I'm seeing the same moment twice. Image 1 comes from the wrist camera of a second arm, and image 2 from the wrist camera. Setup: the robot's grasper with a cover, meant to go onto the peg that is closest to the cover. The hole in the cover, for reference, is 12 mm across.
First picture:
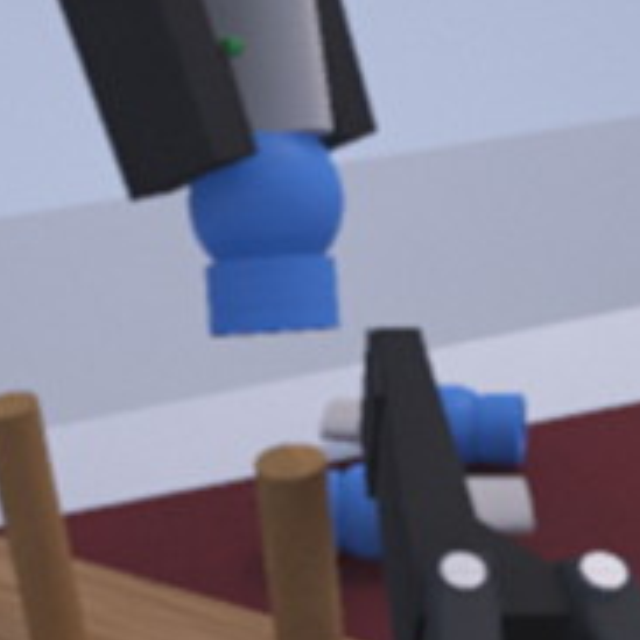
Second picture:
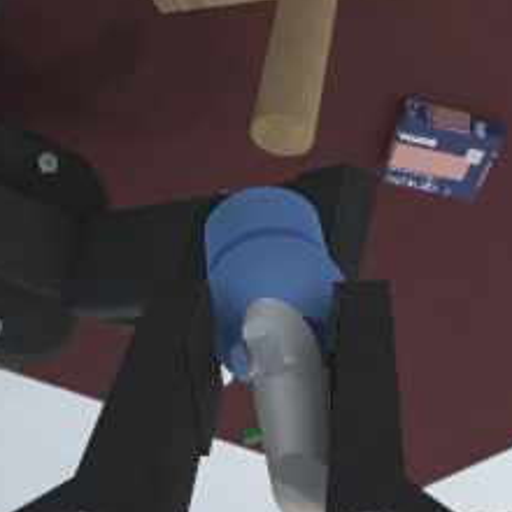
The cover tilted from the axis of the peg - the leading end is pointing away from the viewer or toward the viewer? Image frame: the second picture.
Away
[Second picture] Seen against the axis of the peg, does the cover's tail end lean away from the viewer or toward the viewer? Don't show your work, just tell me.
Toward
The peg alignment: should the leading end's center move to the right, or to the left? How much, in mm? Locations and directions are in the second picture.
0.2 mm right
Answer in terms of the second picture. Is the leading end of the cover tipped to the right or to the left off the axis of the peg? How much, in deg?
13.1° left
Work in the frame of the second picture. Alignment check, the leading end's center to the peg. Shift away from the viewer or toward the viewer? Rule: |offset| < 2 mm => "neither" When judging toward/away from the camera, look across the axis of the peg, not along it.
neither
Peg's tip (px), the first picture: x=290, y=460
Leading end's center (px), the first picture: x=274, y=333
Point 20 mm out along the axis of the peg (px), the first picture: x=277, y=342
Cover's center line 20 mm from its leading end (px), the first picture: x=265, y=199
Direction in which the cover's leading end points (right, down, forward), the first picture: [0.07, 1.00, -0.01]
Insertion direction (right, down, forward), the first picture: [0.10, 0.93, 0.36]
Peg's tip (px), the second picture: x=282, y=135
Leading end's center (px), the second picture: x=262, y=231
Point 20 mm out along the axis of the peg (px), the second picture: x=264, y=225
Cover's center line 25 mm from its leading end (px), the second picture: x=281, y=336
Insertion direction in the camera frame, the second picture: [0.08, -0.84, 0.54]
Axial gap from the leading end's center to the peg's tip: 21.6 mm
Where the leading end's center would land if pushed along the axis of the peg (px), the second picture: x=281, y=134
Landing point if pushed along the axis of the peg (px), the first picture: x=288, y=460
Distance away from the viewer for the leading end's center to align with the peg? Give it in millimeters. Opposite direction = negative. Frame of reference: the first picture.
-0.1
